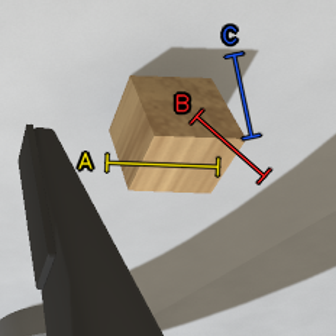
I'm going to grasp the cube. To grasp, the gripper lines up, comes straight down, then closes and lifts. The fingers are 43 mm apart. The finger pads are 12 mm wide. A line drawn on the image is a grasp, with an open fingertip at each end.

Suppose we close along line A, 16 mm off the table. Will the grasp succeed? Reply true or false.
true
